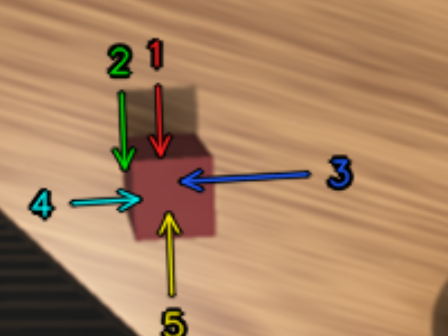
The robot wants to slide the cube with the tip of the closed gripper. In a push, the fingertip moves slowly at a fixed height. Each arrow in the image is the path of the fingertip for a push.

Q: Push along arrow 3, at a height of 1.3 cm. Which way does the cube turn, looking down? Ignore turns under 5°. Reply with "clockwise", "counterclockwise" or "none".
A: none

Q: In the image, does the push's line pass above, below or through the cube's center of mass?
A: Through it

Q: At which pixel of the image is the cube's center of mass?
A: (166, 184)

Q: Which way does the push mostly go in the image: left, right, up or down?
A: left

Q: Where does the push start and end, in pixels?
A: From (307, 174) to (182, 181)
